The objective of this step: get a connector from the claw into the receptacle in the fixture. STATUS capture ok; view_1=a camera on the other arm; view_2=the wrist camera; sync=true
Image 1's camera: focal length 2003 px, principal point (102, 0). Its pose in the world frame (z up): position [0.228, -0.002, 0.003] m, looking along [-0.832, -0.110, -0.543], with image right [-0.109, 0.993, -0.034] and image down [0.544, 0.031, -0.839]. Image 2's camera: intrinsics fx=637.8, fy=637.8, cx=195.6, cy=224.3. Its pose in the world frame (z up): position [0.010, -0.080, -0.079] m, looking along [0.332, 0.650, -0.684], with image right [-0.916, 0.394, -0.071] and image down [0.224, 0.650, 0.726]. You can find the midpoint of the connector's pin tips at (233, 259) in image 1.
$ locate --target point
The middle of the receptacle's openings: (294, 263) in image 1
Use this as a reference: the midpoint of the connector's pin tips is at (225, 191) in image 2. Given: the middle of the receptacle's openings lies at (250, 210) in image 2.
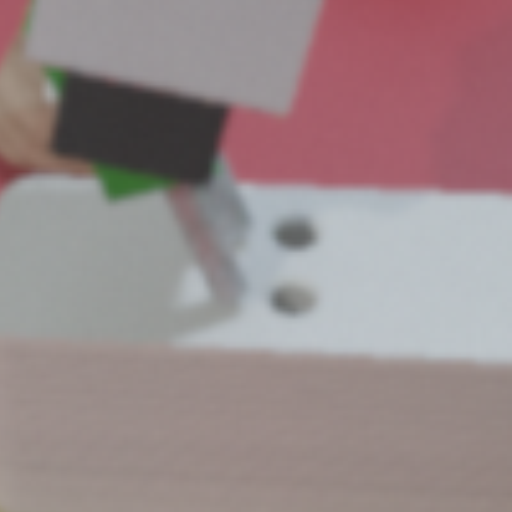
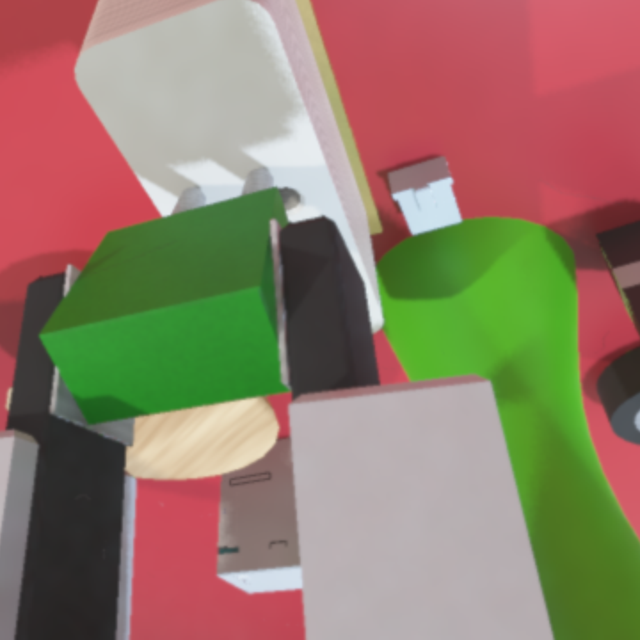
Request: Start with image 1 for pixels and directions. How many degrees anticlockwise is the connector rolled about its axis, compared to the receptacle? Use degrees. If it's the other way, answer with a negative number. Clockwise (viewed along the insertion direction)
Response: 0
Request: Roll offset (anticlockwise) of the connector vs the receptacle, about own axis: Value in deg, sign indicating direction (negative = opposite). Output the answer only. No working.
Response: 0
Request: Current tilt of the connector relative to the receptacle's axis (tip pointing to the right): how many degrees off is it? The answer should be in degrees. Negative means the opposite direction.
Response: +21
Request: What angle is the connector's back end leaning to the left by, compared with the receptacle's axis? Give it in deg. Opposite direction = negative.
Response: +21
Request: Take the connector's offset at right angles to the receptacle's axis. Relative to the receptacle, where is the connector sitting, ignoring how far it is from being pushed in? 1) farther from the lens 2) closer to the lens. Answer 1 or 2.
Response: 2
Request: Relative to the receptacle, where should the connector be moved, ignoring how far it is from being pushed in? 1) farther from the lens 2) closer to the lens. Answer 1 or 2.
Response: 1
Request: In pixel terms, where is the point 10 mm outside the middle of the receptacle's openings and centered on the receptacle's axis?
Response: (295, 199)
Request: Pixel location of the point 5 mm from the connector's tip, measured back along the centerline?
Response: (219, 228)
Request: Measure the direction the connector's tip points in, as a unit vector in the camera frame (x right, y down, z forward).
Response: [0.38, 0.81, 0.45]
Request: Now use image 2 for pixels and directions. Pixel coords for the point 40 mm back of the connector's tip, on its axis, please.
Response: (176, 332)
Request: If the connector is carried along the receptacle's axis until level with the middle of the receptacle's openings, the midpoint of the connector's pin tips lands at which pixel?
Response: (226, 183)
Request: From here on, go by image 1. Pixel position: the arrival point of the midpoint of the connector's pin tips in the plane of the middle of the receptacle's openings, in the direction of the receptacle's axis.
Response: (233, 270)
